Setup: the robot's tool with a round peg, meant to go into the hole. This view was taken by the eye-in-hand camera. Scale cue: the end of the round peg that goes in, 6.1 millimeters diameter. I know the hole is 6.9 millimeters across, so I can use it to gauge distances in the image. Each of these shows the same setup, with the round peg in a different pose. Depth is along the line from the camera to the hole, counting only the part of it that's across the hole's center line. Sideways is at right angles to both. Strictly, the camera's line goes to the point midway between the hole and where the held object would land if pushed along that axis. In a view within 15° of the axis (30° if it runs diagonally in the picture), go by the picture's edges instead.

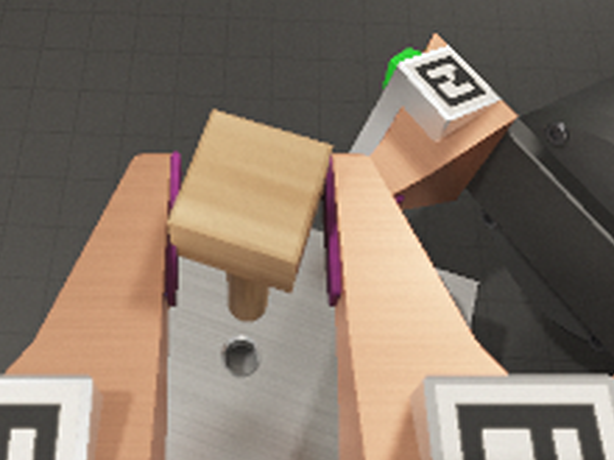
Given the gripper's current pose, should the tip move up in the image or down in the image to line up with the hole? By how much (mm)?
4.3 mm up

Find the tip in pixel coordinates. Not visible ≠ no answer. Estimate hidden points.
(247, 302)

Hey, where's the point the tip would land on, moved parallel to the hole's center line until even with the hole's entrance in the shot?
(244, 378)

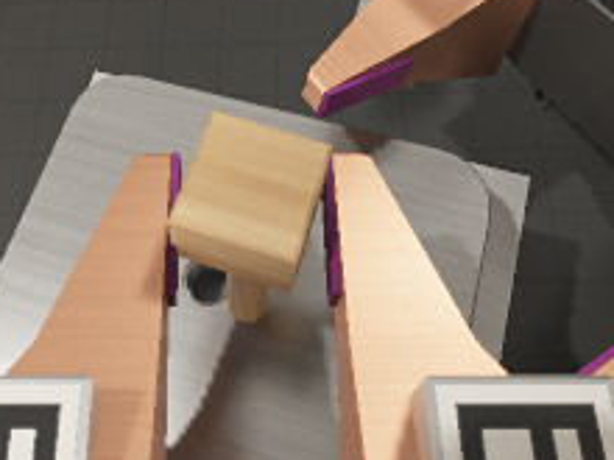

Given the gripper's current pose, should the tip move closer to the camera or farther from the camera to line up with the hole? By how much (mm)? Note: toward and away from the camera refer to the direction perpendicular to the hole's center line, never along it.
5.9 mm farther

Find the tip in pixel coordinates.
(247, 302)

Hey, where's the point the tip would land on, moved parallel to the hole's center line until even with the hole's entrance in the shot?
(247, 303)

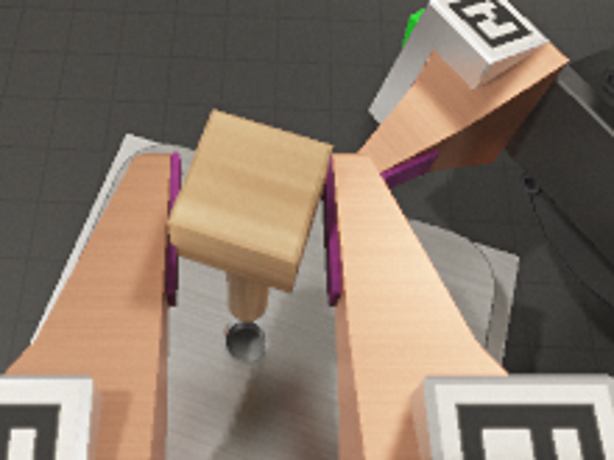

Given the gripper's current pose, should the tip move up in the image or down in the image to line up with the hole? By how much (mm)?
0.0 mm

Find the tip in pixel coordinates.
(247, 302)

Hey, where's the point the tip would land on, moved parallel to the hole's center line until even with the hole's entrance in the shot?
(245, 339)

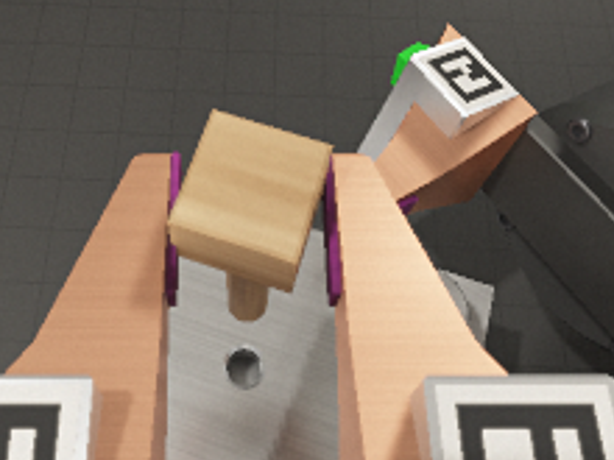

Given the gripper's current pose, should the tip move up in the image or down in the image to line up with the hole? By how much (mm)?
0.1 mm up

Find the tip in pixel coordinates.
(247, 302)

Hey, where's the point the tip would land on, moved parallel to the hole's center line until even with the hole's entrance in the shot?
(244, 367)
